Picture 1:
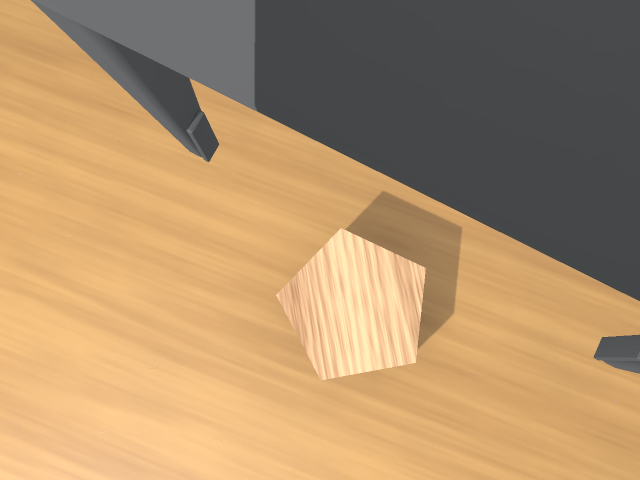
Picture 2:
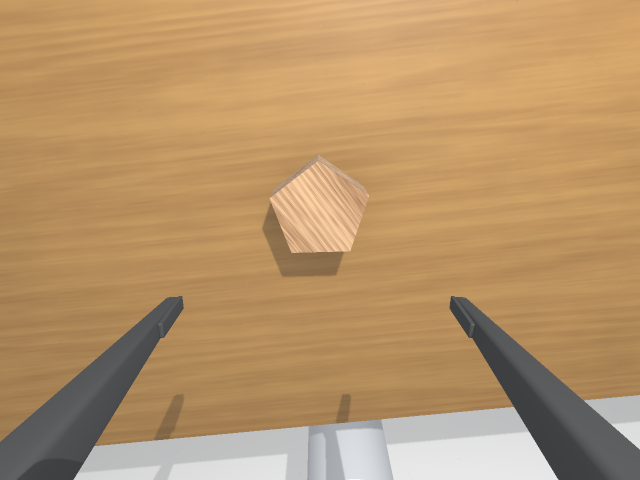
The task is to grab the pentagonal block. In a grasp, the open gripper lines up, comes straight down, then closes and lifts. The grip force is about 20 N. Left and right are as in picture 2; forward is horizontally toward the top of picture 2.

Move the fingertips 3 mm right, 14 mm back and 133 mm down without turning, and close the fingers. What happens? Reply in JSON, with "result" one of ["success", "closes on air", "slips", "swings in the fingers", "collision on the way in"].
{"result": "success"}

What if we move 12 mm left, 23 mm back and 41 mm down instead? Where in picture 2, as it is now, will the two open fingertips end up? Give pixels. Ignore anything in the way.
(190, 303) and (395, 303)

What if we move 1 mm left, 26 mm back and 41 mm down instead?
(212, 310) and (417, 310)
